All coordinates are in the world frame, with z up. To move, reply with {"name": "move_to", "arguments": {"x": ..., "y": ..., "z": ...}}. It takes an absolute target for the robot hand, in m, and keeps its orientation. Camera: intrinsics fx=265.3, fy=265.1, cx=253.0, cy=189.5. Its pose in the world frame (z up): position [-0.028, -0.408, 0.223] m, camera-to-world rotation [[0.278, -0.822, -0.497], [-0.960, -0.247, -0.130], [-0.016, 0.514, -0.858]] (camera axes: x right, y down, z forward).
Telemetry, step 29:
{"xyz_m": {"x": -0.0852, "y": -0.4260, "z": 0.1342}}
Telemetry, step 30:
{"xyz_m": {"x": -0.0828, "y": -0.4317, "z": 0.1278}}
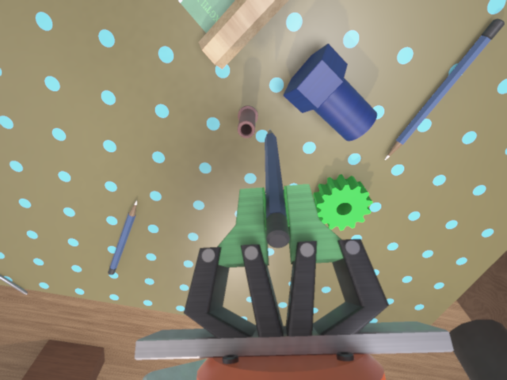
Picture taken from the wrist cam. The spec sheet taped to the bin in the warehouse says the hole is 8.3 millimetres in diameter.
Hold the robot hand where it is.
{"name": "move_to", "arguments": {"x": -0.0828, "y": -0.4317, "z": 0.1278}}
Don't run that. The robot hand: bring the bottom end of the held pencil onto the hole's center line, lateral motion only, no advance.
{"name": "move_to", "arguments": {"x": -0.0887, "y": -0.4159, "z": 0.1278}}
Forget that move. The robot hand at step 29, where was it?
{"x": -0.0852, "y": -0.4260, "z": 0.1342}
